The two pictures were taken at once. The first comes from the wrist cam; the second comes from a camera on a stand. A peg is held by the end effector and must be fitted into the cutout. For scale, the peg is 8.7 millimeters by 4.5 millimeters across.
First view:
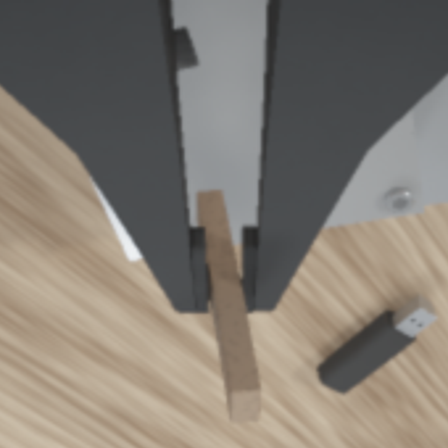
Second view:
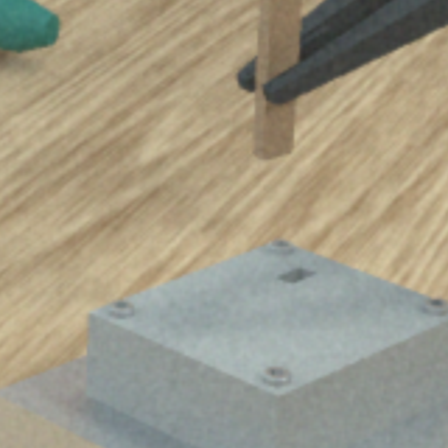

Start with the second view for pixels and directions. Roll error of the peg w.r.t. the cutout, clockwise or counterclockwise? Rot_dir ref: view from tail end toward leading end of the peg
clockwise
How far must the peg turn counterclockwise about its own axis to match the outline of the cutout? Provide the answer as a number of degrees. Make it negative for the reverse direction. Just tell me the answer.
13.8
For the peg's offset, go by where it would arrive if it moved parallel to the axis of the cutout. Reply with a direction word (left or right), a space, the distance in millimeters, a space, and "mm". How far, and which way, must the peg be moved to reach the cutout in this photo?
right 7.9 mm
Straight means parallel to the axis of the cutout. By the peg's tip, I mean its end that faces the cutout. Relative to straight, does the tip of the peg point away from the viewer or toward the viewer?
away
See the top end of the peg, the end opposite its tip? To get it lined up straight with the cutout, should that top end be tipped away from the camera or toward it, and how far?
Away from the camera, 8.1 degrees.
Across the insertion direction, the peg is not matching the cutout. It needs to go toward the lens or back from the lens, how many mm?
Back from the lens, 11.6 mm.
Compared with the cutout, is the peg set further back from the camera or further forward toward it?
Further forward
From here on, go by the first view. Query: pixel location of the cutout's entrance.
[179, 49]
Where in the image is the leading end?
[209, 206]
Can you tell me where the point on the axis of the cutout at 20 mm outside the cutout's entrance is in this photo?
[179, 100]
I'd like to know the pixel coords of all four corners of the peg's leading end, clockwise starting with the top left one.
[195, 190], [222, 188], [222, 222], [196, 225]
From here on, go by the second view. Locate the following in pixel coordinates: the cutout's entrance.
[296, 275]
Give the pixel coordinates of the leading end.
[272, 154]
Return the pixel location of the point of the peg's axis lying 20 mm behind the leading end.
[276, 75]
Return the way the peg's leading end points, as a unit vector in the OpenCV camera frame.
[0.03, 0.79, 0.62]
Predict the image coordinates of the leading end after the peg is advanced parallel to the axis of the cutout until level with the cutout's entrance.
[262, 292]
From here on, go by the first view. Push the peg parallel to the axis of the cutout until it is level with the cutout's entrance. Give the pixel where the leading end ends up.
[205, 103]
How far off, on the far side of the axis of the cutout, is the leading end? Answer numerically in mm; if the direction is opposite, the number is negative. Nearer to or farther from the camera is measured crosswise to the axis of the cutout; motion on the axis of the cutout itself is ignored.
13.2
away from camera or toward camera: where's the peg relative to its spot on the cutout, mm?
away from camera, 13.2 mm
